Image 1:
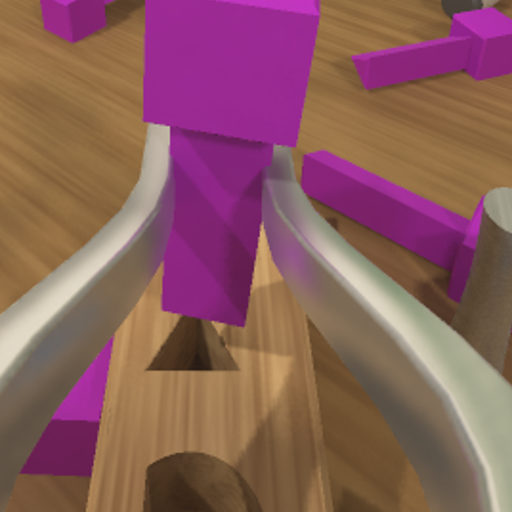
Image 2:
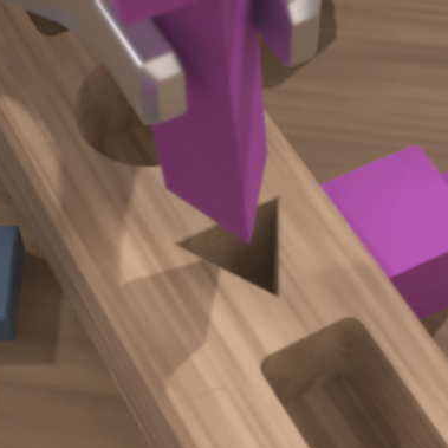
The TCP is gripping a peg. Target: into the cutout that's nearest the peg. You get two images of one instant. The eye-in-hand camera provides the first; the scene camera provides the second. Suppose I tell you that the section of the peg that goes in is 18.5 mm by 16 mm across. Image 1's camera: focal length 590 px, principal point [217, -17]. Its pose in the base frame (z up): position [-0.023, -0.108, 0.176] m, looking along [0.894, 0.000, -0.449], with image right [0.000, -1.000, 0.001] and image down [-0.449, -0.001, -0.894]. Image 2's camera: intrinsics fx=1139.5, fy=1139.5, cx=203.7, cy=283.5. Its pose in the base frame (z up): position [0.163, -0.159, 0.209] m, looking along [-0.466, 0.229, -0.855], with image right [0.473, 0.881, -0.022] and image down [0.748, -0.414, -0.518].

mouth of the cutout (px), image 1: [194, 343]
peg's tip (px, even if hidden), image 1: [206, 299]
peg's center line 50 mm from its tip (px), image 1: [224, 130]
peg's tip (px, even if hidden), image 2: [227, 199]
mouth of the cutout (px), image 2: [243, 244]
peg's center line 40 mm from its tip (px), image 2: [205, 36]
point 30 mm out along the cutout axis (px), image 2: [245, 141]
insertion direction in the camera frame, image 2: [0.02, 0.52, 0.85]
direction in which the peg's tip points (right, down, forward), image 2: [0.10, 0.50, 0.86]
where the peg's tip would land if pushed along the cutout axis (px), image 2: [228, 250]
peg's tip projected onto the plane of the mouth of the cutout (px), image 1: [207, 343]
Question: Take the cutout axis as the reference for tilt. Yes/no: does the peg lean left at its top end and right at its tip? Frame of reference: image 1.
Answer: no
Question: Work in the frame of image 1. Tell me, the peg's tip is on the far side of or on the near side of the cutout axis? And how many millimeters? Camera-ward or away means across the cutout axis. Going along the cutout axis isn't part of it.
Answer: near side, 0.3 mm
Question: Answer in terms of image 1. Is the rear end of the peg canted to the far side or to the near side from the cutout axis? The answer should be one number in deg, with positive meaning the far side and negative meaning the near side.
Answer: -1
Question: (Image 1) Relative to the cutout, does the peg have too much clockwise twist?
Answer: Yes.
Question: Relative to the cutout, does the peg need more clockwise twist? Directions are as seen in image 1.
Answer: No.
